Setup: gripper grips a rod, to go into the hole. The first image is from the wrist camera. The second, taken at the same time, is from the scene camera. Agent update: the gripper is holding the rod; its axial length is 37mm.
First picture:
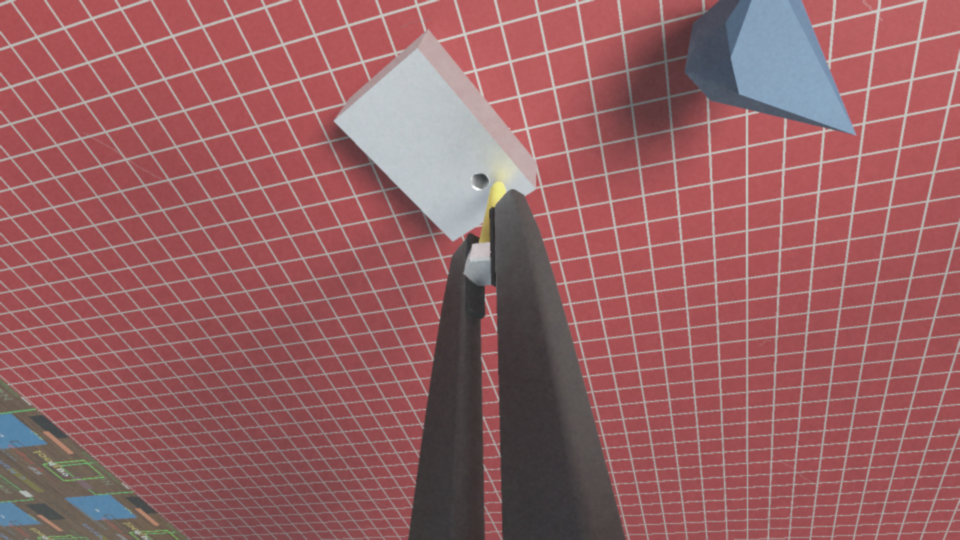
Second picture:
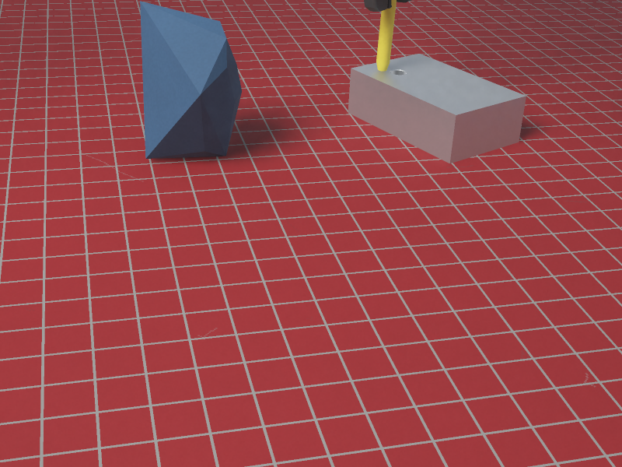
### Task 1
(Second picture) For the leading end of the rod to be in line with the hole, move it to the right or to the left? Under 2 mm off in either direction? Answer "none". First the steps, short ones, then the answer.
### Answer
Tip at [382, 69], hole at [398, 72]
Gap along the axis ≈ 0.2 mm
Pushed straight in, it lands at [382, 70]
Its miss has a component of 16.3 px to the left
Scale that way ≈ 3.31 px/mm
Offset = 16.3 / 3.31 = 4.9 mm
Answer: right
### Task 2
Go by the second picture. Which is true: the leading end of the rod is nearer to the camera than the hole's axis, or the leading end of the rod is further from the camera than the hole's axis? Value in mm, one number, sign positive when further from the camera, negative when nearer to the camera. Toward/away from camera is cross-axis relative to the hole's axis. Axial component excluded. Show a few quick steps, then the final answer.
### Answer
The second picture: tip at [382, 69], hole at [398, 72]
The first picture: tip at [498, 186], hole at [480, 181]
Let g be the gap along the axis, d the offset away from the second picture's camera, and s the offset to the right in the second picture
s ≈ -4.9 mm
In the second picture it looks 0.4 mm out along the axis: 0.95 g + 0.32 d = 0.4
In the first picture it looks 0.3 mm out along the axis: 0.51 g + 0.86 d + 0.08 s = 0.3
Solving: g = 0.2 mm, d = 0.7 mm
Answer: +0.7
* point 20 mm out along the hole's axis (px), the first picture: [471, 225]
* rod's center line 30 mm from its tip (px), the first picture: [486, 252]
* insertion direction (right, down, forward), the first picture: [0.10, -0.62, 0.78]
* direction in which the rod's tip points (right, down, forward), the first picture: [0.11, -0.59, 0.80]
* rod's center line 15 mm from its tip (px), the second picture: [387, 21]
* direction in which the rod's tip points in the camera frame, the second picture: [-0.06, 0.86, 0.51]
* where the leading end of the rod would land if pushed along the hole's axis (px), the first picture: [498, 186]
